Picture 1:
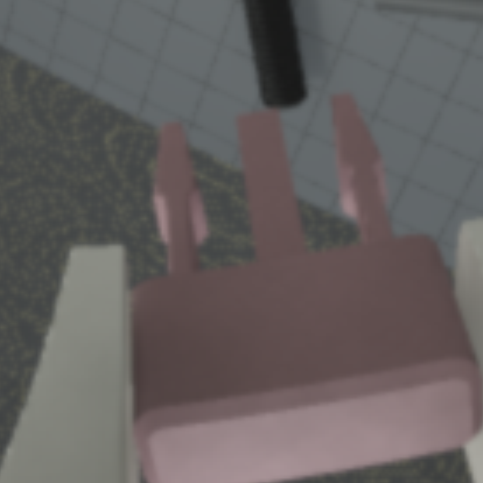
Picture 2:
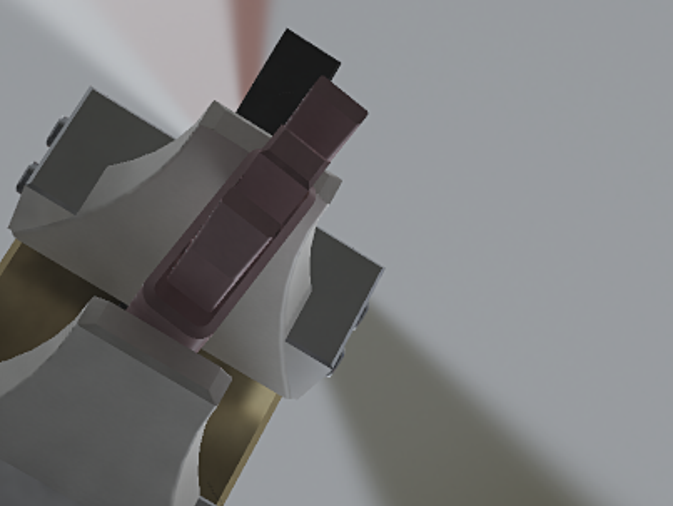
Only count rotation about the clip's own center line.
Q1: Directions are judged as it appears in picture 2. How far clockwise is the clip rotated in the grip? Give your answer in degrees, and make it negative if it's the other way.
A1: +7
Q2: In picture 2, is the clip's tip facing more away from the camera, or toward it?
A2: Toward
